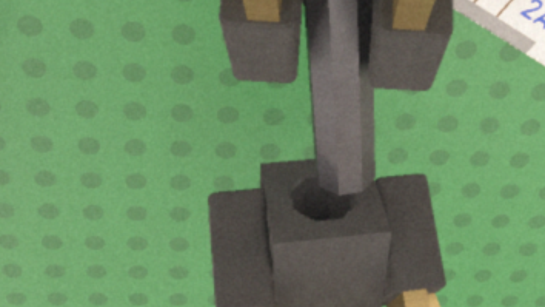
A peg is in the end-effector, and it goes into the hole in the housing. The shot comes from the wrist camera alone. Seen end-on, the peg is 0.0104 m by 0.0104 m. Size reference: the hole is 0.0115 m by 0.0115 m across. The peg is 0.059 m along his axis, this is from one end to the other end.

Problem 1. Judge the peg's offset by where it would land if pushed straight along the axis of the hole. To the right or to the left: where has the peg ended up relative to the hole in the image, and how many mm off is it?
To the right, 3.9 mm

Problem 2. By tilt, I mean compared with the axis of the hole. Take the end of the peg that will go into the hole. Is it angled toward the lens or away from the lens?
Toward the lens

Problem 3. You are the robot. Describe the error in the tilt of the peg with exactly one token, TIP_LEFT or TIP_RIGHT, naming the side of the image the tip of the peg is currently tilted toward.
TIP_RIGHT

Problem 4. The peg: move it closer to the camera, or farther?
Closer
